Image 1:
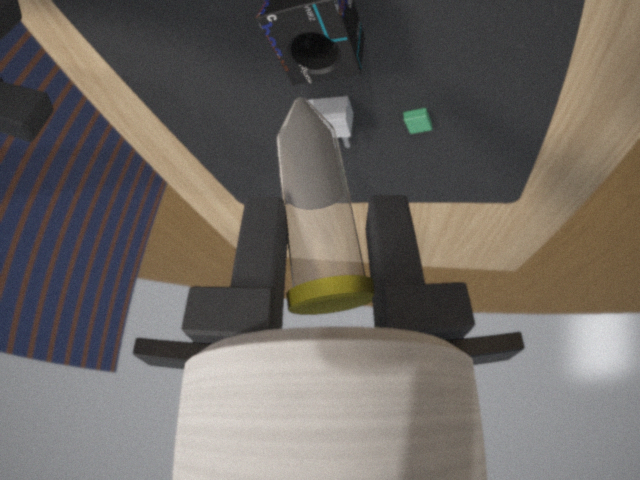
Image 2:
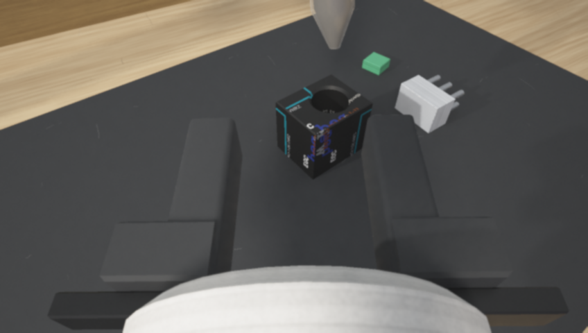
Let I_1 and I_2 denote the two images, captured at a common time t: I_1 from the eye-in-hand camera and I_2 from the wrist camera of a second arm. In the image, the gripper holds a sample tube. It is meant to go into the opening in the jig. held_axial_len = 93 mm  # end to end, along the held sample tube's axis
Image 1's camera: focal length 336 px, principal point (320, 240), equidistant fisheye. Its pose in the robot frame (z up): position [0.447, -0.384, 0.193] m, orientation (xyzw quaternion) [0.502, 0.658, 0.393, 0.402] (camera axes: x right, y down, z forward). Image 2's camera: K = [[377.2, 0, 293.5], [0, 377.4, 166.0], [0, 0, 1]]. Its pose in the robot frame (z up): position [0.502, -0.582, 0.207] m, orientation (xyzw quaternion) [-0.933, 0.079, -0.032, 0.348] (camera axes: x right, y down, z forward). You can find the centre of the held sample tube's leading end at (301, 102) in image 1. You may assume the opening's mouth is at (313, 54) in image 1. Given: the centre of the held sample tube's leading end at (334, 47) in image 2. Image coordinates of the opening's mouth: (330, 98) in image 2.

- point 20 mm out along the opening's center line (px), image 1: (307, 77)
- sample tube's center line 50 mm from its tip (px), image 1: (315, 193)
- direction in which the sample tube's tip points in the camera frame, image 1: [-0.14, -0.91, 0.39]
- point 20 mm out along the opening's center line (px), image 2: (332, 74)
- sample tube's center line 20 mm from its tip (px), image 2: (332, 12)
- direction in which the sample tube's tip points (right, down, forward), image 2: [0.11, 0.82, 0.57]
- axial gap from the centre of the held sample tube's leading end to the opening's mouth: 39 mm
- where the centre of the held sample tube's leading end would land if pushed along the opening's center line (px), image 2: (329, 98)
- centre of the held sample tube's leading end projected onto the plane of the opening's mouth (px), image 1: (313, 53)

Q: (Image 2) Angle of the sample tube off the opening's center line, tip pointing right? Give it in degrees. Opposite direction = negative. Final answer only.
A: +8

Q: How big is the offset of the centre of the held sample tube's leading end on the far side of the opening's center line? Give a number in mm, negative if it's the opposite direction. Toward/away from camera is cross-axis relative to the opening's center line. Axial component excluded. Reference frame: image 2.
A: 0

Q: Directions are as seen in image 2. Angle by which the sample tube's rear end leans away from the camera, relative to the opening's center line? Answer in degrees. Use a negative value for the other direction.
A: +13

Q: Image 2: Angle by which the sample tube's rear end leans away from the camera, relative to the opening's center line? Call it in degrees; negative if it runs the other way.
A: +13

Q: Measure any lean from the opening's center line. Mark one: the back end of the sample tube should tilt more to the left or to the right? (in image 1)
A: left

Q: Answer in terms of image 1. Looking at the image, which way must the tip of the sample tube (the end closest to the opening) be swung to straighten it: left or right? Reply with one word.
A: right
